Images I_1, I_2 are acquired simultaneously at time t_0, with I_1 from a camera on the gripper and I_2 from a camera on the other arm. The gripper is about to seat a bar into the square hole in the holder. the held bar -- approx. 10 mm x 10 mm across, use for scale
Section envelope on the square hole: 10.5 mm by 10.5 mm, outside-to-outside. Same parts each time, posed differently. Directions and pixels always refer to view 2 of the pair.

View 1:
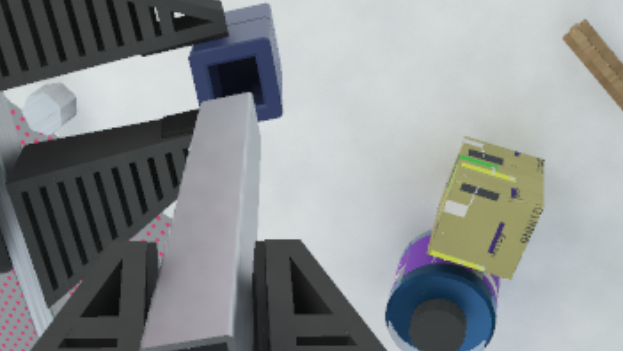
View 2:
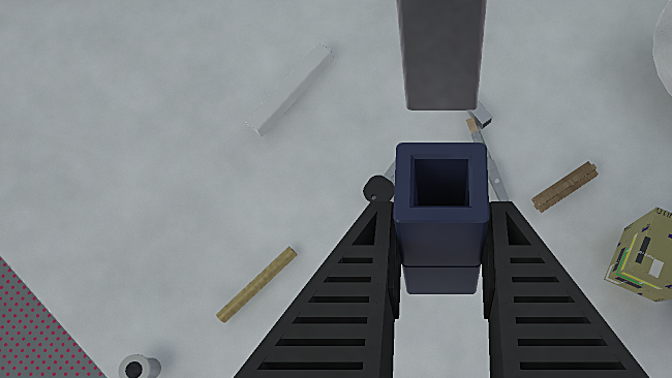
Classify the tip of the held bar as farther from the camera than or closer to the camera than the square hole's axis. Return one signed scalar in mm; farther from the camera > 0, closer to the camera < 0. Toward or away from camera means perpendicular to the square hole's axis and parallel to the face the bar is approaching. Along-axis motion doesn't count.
0.0
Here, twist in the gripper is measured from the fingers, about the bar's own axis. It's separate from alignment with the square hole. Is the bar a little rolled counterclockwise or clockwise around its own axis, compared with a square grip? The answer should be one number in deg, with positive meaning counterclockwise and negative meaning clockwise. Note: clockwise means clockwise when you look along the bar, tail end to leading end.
+12
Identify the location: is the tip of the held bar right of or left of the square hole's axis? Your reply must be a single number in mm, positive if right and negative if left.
0.0
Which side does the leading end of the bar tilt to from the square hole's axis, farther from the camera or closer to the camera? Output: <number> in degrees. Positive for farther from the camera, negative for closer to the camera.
0

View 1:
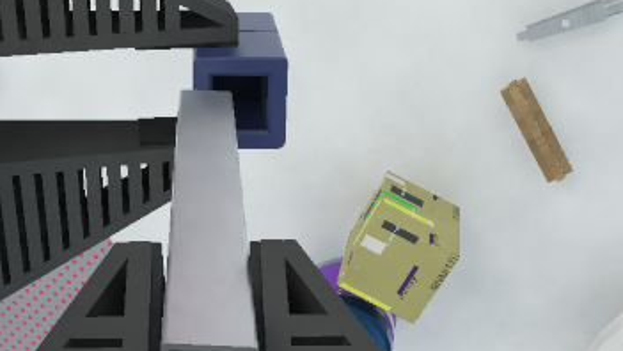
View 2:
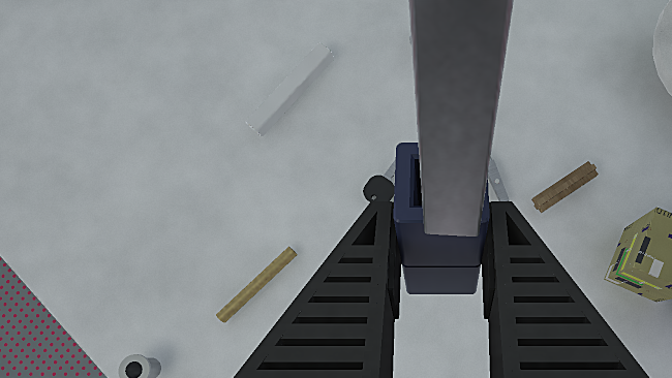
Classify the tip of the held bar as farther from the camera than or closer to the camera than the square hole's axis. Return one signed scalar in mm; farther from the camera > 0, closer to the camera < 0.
-6.7
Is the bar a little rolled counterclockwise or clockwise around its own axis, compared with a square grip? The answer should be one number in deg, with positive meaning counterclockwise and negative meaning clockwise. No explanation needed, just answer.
-4
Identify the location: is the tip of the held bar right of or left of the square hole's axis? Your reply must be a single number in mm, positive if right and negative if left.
+2.2
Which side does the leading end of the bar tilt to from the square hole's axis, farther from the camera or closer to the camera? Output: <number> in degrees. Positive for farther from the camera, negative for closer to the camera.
0
